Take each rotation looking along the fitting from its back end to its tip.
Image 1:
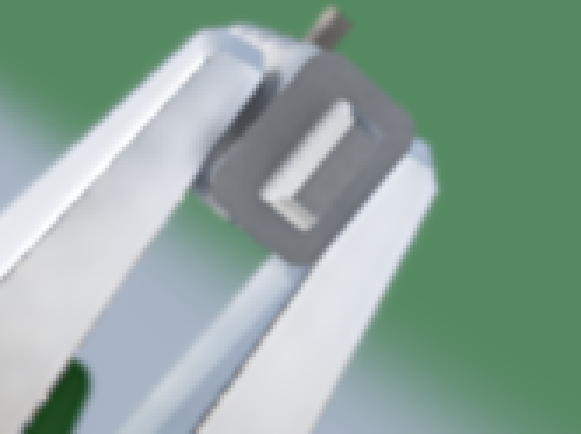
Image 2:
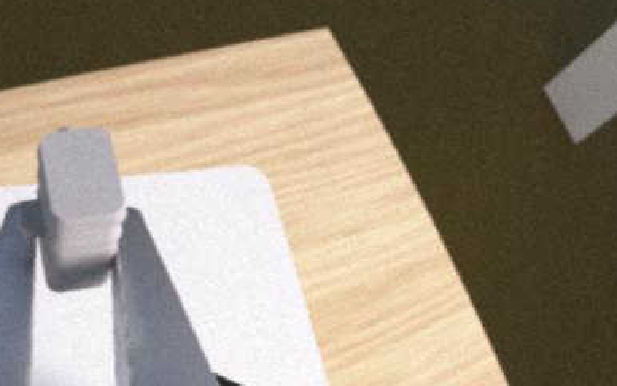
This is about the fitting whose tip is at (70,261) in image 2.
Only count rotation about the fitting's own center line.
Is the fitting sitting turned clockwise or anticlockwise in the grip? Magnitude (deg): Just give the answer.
Anticlockwise, 11°
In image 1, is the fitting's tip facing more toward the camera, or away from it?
Toward
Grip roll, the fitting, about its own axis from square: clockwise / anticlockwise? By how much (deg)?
Anticlockwise, 11°
